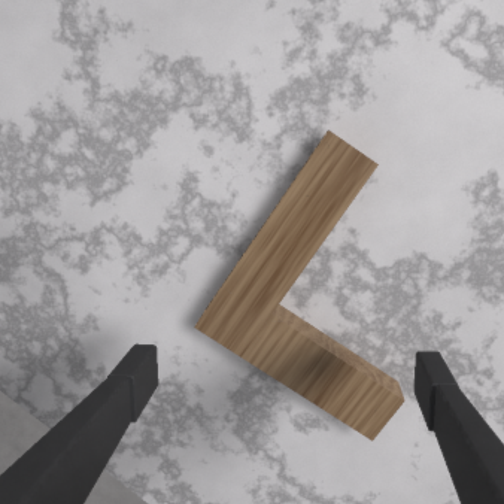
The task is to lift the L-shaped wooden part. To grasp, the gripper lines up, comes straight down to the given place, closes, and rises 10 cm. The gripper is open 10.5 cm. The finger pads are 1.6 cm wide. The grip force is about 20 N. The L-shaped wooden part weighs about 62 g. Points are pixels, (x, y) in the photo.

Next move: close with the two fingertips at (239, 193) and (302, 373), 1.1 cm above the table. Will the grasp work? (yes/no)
no
